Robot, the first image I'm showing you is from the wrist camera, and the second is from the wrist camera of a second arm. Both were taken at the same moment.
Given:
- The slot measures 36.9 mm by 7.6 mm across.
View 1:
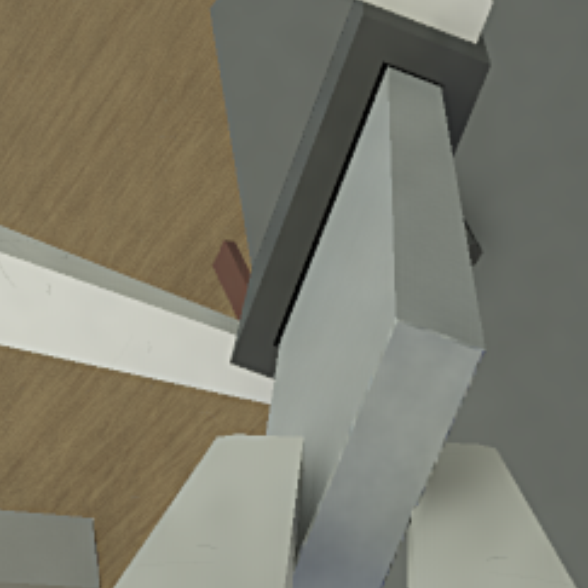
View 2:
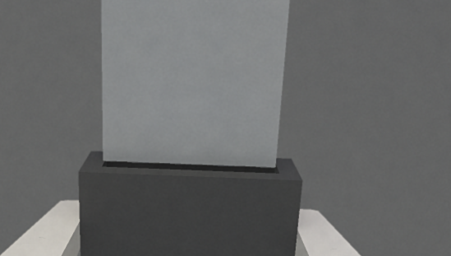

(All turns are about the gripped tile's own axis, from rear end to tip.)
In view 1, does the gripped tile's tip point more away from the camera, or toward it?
away

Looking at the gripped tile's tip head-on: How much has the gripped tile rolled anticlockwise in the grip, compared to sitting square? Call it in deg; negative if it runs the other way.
19

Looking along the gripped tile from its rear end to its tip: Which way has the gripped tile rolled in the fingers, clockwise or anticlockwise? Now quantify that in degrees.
clockwise, 19°

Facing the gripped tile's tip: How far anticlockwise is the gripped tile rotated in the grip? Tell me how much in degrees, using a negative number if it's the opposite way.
19
